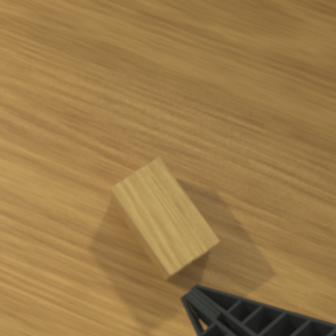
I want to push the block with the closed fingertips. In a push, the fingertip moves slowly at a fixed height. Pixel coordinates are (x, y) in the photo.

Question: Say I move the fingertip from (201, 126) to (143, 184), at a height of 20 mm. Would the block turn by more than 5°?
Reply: Yes
